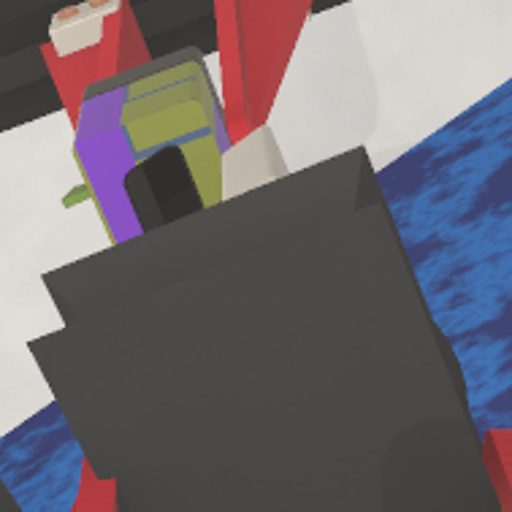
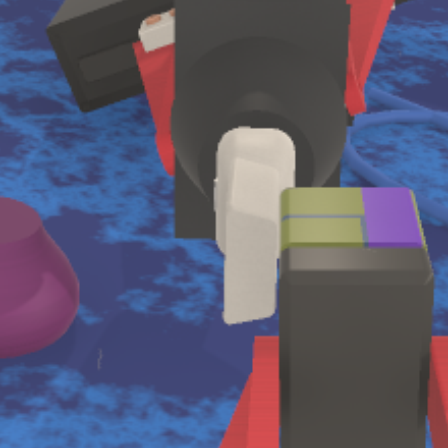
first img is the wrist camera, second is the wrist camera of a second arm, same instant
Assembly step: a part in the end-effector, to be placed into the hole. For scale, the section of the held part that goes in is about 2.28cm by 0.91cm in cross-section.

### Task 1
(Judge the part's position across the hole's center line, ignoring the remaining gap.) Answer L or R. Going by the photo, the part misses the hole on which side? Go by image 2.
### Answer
L

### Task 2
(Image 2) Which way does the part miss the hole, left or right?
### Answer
left

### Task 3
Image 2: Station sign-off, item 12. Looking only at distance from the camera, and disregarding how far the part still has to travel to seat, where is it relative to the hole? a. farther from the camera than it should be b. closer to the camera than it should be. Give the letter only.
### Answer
b
